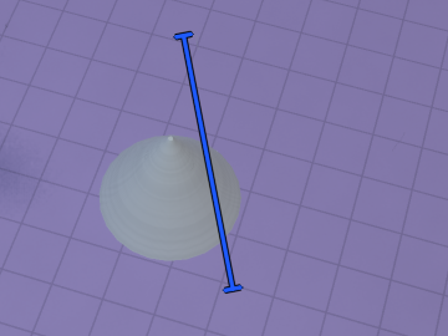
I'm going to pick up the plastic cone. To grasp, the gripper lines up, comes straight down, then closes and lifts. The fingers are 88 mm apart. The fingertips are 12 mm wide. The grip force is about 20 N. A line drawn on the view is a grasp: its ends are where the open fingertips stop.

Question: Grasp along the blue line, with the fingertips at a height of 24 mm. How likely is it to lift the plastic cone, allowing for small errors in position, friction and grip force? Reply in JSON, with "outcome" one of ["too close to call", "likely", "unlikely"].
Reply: {"outcome": "unlikely"}
